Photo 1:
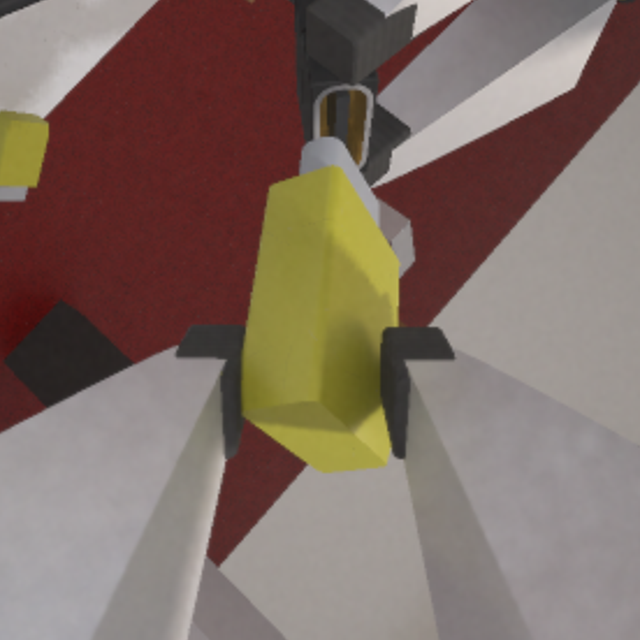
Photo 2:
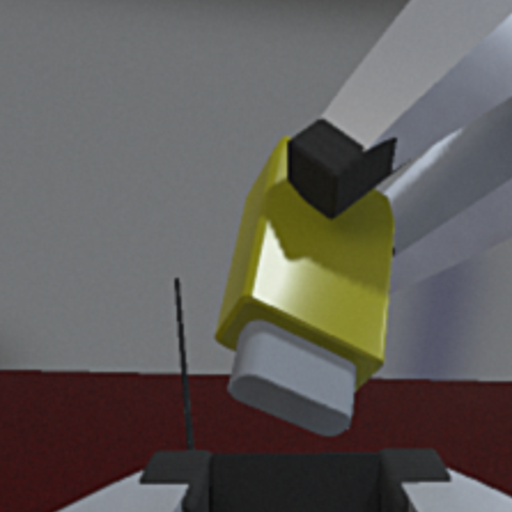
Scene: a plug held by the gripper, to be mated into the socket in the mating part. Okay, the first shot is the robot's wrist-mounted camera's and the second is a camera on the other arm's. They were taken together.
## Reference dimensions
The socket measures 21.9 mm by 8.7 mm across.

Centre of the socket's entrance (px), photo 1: (342, 133)
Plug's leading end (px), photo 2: (290, 407)
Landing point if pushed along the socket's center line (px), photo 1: (334, 136)
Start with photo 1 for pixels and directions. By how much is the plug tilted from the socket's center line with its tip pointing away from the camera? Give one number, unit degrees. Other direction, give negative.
9.6
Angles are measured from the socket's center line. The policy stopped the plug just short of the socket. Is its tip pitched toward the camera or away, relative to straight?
Its tip is pitched away from the camera.
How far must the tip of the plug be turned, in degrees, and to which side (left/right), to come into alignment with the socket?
11.3 degrees, left
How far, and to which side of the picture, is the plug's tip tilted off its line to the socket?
11.3° to the right
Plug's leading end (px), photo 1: (342, 180)
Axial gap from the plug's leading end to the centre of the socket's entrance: 10.2 mm
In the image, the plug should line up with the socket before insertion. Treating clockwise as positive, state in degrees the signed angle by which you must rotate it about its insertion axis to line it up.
+28.2°
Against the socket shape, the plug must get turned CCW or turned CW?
CW
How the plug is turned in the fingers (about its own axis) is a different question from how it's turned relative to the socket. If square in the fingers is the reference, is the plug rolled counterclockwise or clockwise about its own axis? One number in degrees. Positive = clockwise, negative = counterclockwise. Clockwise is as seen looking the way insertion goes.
-28.2
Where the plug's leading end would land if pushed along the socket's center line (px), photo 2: (290, 467)
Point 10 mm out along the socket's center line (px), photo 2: (294, 405)
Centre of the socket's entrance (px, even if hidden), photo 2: (294, 464)
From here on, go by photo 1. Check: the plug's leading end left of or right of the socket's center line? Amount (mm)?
1.5 mm left
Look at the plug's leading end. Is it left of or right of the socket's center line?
Left
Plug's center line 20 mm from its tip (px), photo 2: (304, 314)
